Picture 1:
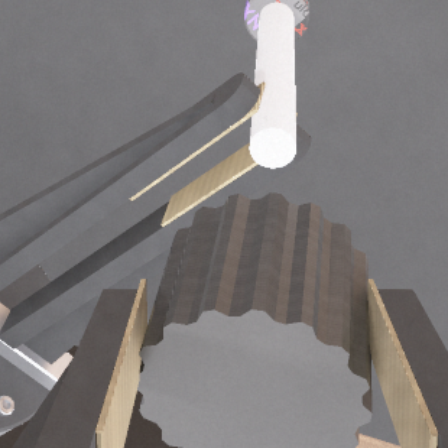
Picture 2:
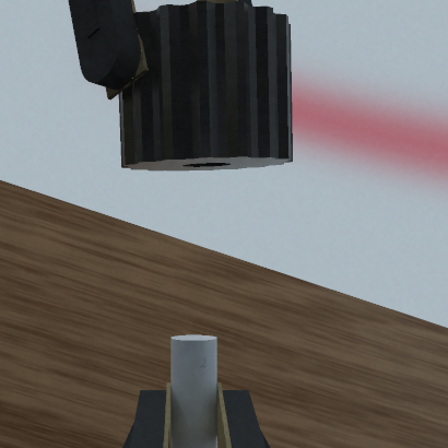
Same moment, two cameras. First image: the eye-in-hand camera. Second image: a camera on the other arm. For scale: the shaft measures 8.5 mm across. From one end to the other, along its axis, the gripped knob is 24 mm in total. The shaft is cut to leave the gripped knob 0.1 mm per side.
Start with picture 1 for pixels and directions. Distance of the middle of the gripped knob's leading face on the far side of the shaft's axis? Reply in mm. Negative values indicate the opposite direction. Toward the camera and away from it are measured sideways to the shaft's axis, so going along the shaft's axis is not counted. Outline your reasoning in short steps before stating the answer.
Picture 1: leading end at (267, 274), shaft at (272, 148)
Picture 2: leading end at (206, 164), shaft at (193, 337)
Let g be the gap along the axis, d the offset away from picture 1's camera, and s the offset to the right in picture 1
s ≈ -0.3 mm
In picture 1 it looks 19.0 mm out along the axis: 0.52 g + 0.86 d = 19.0
In picture 2 it looks 30.6 mm out along the axis: 0.99 g - 0.08 d + 0.09 s = 30.6
Solving: g = 31.2 mm, d = 3.2 mm
=> 3.2
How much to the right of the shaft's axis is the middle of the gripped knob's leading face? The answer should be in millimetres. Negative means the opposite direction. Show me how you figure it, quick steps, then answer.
Leading end at (267, 274), shaft at (272, 148)
Gap along the axis ≈ 31.2 mm
Pushed straight on, it lands at (270, 164)
Its miss has a component of 1.5 px to the left
Scale that way ≈ 5.51 px/mm
Offset = 1.5 / 5.51 = 0.3 mm
=> -0.3
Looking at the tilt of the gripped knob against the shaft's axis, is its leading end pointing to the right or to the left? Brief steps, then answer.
Leading end at (267, 274)
20 mm back along its center line: (252, 377)
If it were straight, that would be at (264, 375)
The difference has a component of 11.4 px to the left
At about 7.73 px/mm, that's 11.4 / 7.73 = 1.5 mm
Its back end leans asin(1.5 / 20) = 4° that way, so its leading end points to the right
=> right
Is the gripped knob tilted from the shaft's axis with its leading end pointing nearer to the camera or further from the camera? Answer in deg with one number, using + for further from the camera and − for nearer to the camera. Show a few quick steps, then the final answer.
Leading end at (267, 274)
20 mm back along its center line: (252, 377)
If it were straight, that would be at (264, 375)
The difference has a component of 3.4 px further from the camera
At about 5.63 px/mm, that's 3.4 / 5.63 = 0.6 mm
Its back end leans asin(0.6 / 20) = 2° that way, so its leading end points nearer to the camera
=> -2
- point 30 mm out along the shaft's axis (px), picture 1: (270, 251)
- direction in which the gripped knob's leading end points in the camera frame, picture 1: [0.15, -0.49, 0.86]
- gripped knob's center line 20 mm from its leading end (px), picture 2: (203, 50)
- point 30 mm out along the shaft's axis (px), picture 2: (193, 173)
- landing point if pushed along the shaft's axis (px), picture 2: (206, 339)
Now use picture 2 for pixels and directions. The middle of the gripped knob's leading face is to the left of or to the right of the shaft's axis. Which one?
right
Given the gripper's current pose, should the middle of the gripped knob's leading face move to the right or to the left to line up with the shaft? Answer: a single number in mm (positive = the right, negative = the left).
-2.3
